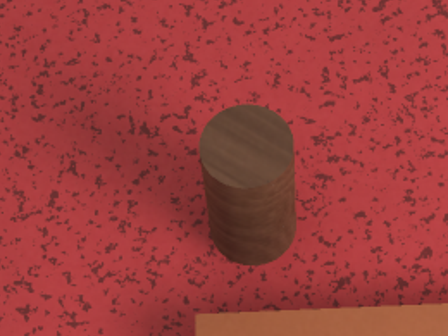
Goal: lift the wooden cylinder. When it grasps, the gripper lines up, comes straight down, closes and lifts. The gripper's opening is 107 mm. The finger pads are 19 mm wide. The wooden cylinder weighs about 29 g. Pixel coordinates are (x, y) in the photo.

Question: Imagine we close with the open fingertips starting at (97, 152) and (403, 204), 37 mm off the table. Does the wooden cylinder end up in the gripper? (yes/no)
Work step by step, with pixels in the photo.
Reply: Way in: clear.
The fingers overlap it by 25 mm from their tips.
Width at the pads: 30 mm
Once gripped, the pads press on it head-on.
Weight: about 29 g
Center of mass: (250, 187), 1 mm horizontally from the middle of where it's gripped
The pads can hold that.
Answer: yes
